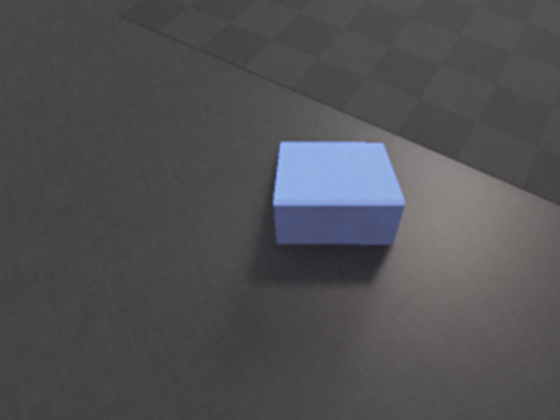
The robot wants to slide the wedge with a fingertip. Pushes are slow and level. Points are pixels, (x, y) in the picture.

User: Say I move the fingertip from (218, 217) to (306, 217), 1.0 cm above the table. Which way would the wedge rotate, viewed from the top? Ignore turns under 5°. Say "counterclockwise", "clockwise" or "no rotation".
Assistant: counterclockwise
